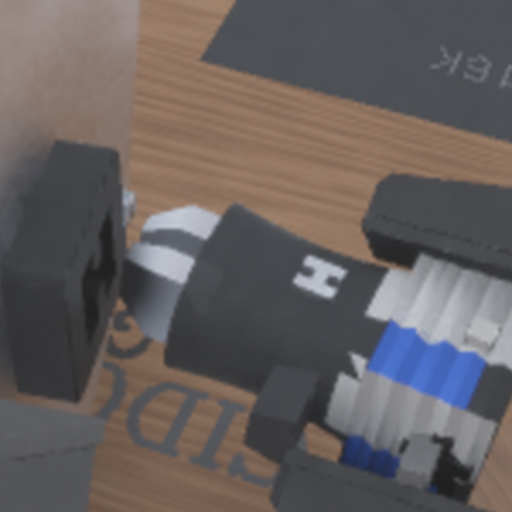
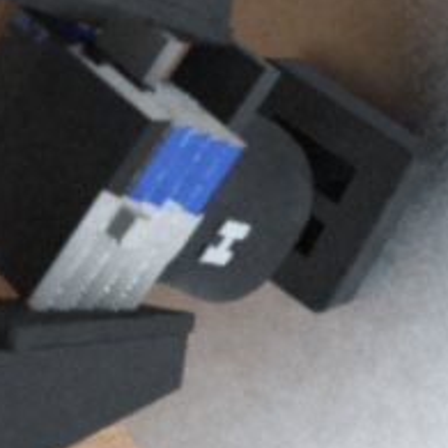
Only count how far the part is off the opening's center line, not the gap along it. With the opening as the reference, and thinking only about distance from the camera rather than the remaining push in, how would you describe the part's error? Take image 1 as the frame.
Further from the camera than the target
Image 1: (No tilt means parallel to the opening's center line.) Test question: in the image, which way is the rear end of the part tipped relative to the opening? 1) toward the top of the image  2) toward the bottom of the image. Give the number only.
2
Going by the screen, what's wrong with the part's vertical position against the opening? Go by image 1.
It's high
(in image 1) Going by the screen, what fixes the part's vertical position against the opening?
Bring it lower
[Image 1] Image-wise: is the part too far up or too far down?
Too far up
